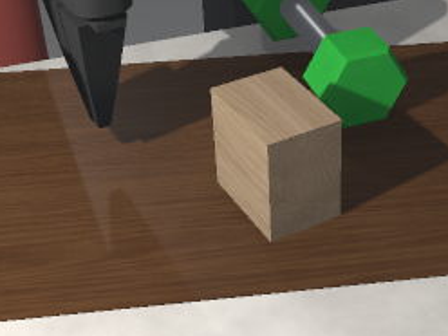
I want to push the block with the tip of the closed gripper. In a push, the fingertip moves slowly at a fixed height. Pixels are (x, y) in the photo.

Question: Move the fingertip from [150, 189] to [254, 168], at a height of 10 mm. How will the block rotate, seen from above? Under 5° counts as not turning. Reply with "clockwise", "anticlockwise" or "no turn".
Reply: clockwise
